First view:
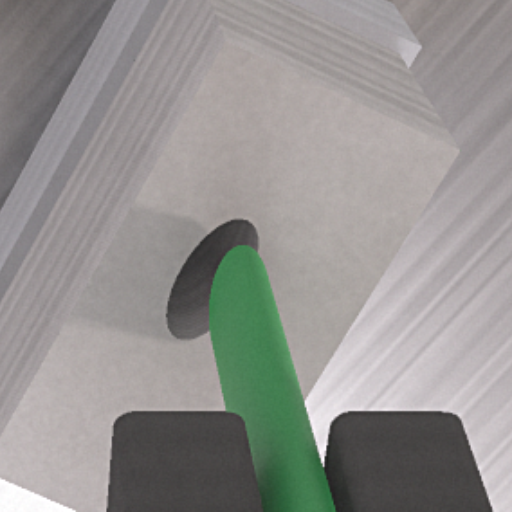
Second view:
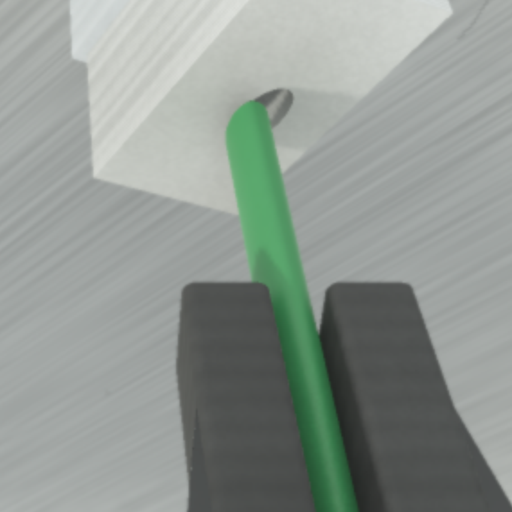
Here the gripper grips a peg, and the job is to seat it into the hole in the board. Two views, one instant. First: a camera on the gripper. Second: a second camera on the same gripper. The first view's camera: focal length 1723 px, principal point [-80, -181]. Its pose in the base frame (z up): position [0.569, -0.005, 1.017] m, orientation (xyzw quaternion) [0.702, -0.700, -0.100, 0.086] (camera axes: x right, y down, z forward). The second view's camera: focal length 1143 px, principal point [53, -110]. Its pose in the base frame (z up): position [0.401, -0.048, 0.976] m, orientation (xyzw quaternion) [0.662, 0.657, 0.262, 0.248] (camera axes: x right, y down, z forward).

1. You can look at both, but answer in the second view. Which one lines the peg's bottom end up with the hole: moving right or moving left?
Right
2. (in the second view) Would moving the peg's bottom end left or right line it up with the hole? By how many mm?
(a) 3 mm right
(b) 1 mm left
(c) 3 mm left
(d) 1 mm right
d
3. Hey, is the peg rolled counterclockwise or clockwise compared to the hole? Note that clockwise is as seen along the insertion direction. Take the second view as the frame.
Counterclockwise
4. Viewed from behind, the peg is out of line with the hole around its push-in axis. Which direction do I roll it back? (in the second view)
Clockwise
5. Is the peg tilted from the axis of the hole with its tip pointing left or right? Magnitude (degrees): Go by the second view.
Left, 1 degree
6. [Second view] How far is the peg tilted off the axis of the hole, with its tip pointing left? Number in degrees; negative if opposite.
1
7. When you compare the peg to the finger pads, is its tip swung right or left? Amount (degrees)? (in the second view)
Left, 3 degrees
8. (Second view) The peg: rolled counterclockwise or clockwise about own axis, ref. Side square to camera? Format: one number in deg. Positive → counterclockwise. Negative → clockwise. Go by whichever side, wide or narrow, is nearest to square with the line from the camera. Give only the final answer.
-13
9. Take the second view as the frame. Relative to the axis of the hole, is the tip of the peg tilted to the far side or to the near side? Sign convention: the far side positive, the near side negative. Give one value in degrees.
-1
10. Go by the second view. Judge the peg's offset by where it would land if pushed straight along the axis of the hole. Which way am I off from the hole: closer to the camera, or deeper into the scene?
Closer to the camera.
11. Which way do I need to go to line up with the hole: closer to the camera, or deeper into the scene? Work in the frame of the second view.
Deeper into the scene.
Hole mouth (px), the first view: [212, 280]
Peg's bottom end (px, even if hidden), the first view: [239, 306]
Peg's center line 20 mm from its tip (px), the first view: [279, 471]
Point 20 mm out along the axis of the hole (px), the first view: [257, 444]
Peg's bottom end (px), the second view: [246, 127]
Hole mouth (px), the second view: [258, 118]
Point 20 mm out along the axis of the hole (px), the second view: [291, 290]
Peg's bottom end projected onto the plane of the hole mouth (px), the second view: [243, 112]
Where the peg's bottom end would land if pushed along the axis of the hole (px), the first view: [234, 292]
